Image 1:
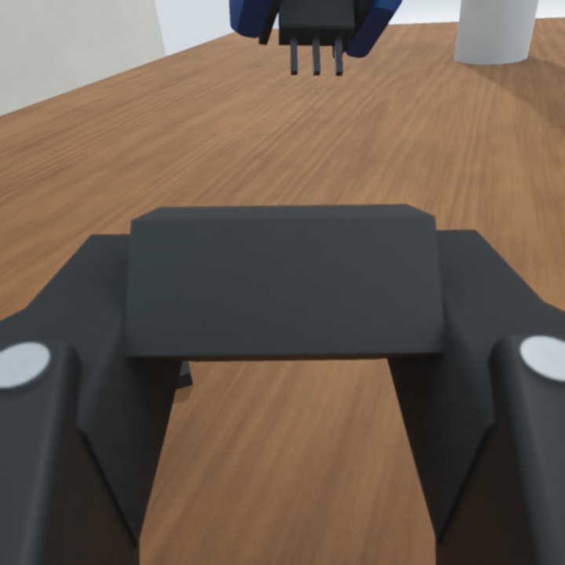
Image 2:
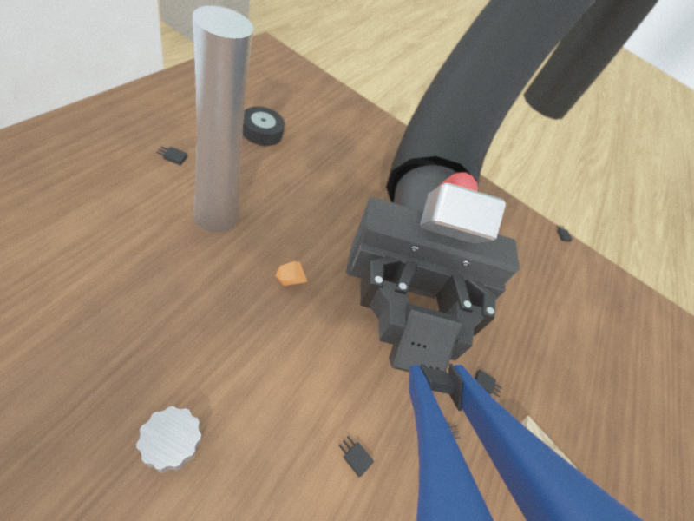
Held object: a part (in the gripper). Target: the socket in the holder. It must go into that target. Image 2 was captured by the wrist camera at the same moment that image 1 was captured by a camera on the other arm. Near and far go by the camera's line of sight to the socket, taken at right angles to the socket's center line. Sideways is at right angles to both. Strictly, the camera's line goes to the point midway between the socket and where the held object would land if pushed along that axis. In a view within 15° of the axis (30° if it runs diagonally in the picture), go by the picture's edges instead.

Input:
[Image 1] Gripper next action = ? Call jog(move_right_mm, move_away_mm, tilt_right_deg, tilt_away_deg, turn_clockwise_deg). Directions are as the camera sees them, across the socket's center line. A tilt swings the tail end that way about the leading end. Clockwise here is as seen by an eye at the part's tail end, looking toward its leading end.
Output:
jog(-0.1, 0.1, 0, 0, 3)
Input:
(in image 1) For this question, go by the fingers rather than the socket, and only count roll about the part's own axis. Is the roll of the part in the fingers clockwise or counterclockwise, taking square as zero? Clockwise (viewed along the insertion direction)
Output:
clockwise
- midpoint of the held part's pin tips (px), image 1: [316, 73]
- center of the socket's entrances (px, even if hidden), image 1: [321, 244]
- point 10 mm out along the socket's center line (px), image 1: [319, 179]
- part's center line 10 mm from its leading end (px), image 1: [315, 17]
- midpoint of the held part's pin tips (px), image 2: [430, 367]
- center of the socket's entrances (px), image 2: [418, 345]
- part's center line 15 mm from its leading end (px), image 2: [438, 381]
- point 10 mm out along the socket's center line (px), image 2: [422, 352]
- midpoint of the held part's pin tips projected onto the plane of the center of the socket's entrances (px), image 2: [418, 345]
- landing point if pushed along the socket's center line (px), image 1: [321, 244]
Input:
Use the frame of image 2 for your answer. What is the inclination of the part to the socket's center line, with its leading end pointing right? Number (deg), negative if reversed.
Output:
0
